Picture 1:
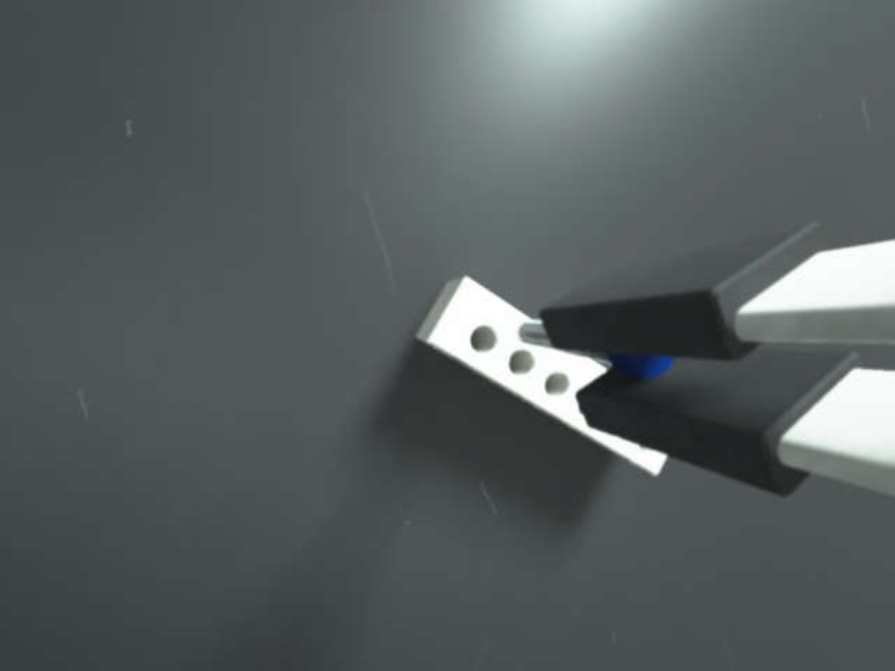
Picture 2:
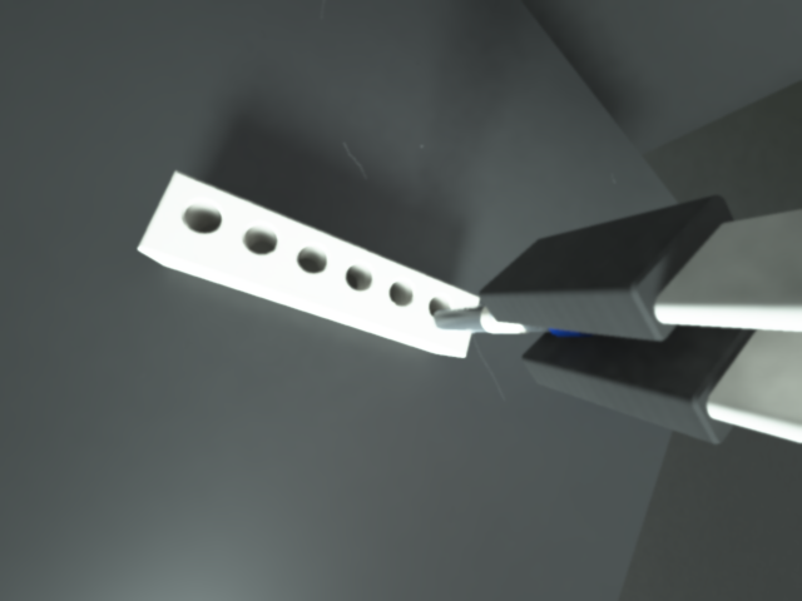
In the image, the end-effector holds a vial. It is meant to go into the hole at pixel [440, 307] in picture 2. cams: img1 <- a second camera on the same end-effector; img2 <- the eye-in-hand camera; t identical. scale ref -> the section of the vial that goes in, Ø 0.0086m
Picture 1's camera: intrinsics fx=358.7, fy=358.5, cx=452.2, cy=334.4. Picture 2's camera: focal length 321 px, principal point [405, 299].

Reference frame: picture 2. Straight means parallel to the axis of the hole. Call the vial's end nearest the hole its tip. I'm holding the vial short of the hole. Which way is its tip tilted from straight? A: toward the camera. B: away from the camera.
A
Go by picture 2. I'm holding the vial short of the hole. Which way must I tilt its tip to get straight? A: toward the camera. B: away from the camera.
B
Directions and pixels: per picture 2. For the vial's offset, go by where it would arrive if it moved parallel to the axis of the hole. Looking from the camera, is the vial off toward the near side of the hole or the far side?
Near side
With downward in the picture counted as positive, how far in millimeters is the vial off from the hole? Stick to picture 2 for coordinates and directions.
+5.7 mm
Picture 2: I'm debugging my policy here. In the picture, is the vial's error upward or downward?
Downward
